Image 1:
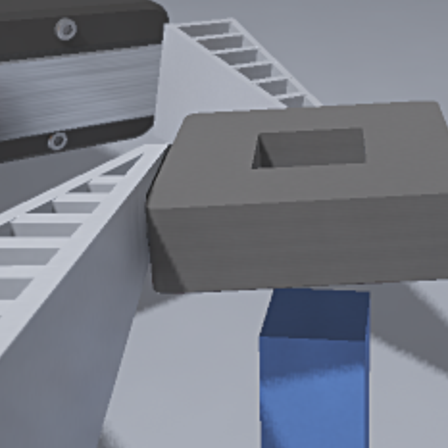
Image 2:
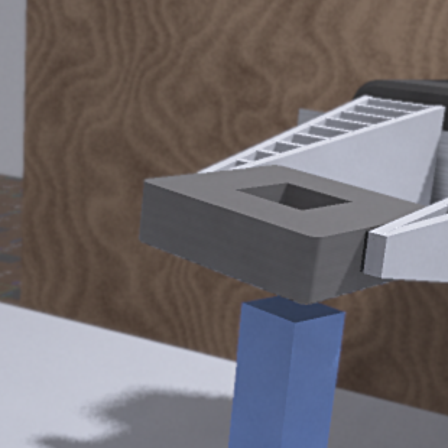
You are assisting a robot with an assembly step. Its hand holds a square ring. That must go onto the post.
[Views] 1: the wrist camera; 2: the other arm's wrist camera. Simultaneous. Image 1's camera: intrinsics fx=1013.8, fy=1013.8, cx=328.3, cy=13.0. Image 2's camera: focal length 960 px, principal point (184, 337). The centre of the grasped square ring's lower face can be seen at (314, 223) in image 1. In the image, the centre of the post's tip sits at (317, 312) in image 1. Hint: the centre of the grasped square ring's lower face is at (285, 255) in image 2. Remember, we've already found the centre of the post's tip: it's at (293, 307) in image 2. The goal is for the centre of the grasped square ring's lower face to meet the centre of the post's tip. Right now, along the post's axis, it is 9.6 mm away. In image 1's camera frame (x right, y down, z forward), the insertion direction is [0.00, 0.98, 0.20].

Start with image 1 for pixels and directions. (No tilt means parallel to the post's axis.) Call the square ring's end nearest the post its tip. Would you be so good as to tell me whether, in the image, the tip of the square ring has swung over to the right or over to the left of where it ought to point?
It has swung 3° over to the right.

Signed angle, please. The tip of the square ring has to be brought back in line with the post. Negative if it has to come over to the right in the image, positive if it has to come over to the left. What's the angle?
3°

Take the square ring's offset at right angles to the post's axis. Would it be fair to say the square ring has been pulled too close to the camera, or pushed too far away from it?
pushed

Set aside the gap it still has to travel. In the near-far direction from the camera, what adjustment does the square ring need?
Move it nearer the camera.

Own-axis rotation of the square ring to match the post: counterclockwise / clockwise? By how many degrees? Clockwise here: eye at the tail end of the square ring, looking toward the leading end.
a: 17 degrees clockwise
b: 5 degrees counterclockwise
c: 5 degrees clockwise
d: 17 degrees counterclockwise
c

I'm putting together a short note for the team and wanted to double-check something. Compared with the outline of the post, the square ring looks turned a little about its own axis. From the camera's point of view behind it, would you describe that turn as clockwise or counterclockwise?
Counterclockwise
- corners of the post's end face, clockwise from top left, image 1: (274, 287), (370, 291), (365, 341), (258, 336)
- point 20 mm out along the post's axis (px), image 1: (316, 153)
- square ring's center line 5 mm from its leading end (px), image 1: (312, 184)
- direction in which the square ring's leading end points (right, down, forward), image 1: [0.06, 0.98, 0.19]
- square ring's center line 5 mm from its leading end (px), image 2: (289, 225)
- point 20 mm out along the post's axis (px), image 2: (307, 188)
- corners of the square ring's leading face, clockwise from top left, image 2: (133, 240), (270, 216), (433, 270), (304, 307)
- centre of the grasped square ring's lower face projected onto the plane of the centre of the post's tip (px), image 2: (278, 312)
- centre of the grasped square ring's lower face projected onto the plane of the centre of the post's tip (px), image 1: (314, 295)

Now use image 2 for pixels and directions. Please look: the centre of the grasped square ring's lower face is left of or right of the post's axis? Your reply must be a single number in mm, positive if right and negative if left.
-2.3

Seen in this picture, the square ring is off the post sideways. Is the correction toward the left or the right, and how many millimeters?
Toward the right, 2.3 mm
